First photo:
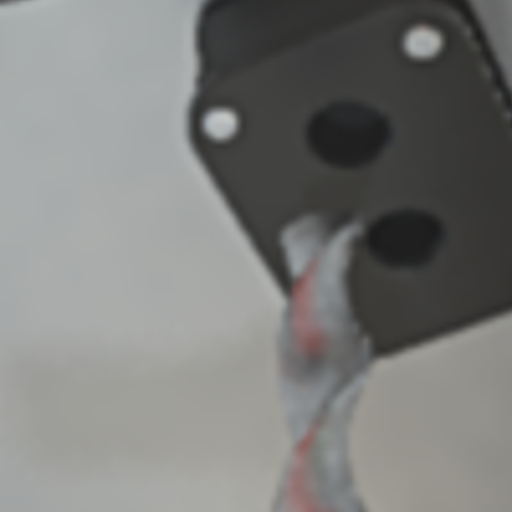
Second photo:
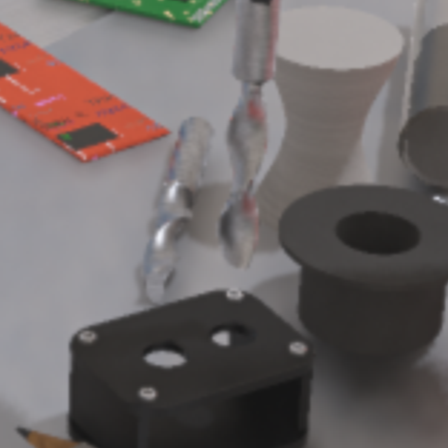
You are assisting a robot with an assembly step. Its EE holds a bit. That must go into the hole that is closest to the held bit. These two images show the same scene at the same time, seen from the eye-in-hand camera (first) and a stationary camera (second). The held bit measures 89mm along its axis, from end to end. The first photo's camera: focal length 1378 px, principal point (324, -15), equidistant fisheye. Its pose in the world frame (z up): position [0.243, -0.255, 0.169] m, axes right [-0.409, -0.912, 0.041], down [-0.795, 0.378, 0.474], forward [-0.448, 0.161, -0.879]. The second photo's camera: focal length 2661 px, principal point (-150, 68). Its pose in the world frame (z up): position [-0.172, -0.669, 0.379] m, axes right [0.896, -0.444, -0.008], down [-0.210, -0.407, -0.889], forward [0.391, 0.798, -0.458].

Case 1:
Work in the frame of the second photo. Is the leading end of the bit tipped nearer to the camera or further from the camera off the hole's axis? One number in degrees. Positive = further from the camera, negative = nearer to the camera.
-2.7
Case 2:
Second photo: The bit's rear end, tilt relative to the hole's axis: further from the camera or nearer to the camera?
further
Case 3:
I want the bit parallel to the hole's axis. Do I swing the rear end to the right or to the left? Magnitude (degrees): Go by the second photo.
1.4° left
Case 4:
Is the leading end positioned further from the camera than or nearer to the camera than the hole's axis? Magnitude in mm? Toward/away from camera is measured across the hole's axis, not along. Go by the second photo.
3.7 mm further
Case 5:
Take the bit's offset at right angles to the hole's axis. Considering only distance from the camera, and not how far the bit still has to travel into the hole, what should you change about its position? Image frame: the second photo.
Move it closer to the camera
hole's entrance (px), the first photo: (348, 138)
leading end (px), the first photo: (324, 228)
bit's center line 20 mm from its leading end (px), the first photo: (324, 342)
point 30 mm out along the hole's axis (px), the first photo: (363, 294)
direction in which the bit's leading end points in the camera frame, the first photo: [0.00, -0.45, 0.90]
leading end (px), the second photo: (234, 259)
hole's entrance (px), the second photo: (232, 332)
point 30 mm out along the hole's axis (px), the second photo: (239, 226)
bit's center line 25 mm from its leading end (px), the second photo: (243, 167)
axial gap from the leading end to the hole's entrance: 18.5 mm
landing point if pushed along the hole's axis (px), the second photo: (230, 324)
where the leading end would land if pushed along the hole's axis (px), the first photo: (318, 137)
